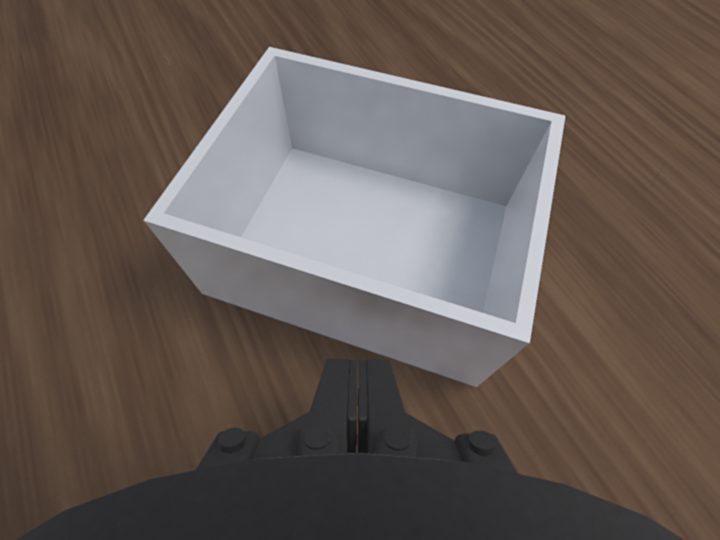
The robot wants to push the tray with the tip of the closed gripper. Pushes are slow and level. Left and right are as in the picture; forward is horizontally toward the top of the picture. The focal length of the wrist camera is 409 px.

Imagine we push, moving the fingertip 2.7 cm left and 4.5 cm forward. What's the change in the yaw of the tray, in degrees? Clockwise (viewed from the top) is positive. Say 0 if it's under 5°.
18

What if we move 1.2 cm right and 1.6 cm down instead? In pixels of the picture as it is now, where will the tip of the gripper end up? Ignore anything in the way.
[398, 394]

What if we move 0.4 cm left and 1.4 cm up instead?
[340, 366]

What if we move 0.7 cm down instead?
[357, 387]

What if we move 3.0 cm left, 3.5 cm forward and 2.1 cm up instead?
[237, 218]

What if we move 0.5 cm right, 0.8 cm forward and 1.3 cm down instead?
[376, 363]

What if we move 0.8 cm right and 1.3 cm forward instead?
[388, 331]
